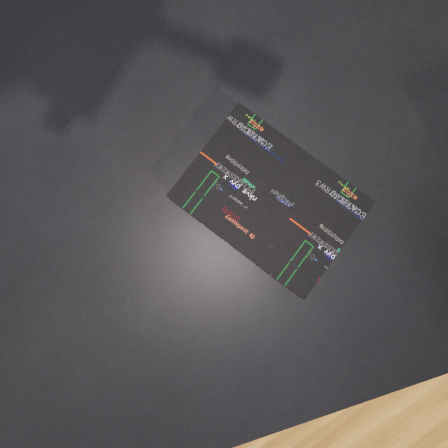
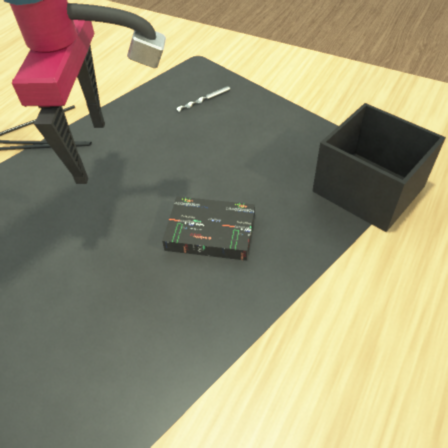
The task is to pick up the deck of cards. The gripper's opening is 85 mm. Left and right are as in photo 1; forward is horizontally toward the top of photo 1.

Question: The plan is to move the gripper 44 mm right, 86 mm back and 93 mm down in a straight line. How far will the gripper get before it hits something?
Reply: About 122 mm
